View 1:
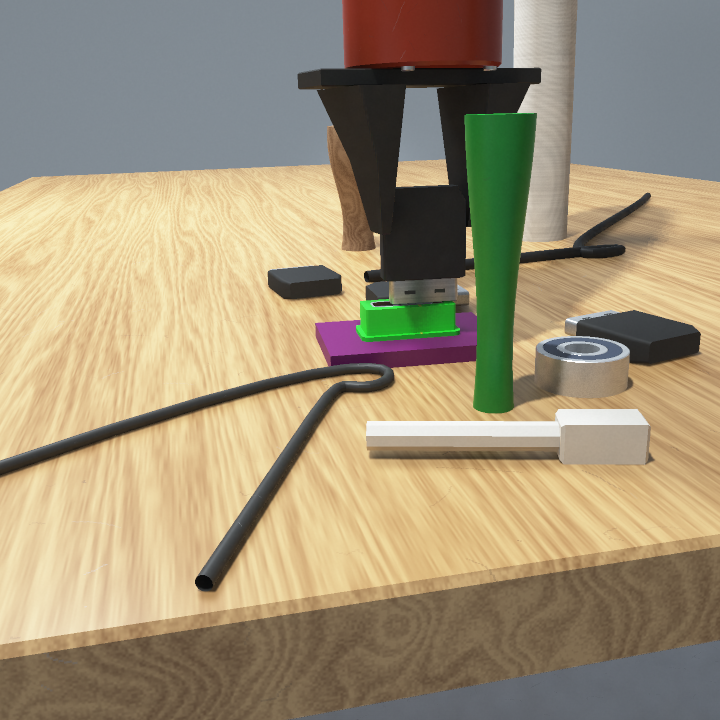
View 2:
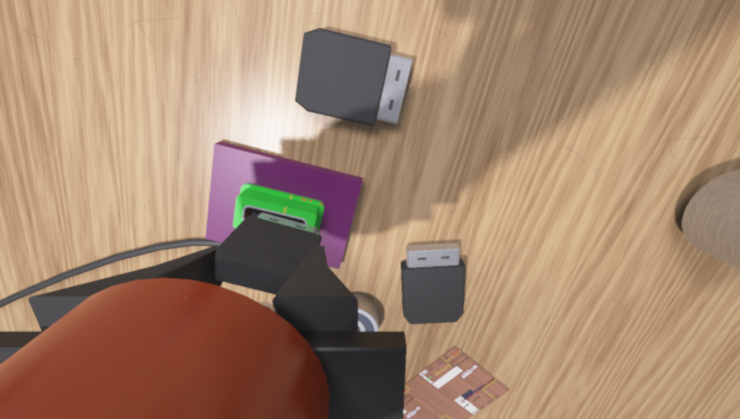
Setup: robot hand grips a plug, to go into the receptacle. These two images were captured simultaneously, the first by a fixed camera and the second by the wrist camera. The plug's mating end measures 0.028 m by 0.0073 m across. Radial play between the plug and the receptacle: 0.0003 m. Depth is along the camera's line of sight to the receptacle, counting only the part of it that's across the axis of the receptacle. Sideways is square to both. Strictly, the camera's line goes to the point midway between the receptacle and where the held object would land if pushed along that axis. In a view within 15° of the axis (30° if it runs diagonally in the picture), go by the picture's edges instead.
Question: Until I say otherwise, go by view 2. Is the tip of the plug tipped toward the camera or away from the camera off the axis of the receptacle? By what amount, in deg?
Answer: away, 1°

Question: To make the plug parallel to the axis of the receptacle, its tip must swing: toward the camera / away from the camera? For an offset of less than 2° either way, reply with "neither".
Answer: neither

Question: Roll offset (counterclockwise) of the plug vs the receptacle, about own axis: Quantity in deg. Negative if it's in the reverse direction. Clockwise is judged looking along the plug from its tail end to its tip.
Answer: -2

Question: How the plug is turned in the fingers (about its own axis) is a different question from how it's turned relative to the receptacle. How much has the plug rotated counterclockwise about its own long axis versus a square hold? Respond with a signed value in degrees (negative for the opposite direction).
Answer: -17

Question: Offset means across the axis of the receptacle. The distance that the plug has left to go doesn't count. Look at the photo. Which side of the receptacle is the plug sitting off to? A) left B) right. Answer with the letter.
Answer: B
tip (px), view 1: (423, 301)
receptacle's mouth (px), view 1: (407, 302)
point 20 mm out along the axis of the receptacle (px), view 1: (406, 254)
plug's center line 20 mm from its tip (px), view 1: (422, 253)
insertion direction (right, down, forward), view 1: [0.03, 0.95, 0.30]
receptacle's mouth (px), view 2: (274, 220)
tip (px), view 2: (287, 226)
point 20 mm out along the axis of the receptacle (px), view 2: (261, 239)
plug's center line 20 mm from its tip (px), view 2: (277, 245)
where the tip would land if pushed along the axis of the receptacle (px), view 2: (288, 226)
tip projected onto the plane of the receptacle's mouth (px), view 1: (423, 302)

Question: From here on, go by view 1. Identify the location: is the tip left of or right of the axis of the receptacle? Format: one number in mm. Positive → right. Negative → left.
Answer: +7

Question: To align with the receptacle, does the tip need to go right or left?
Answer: left
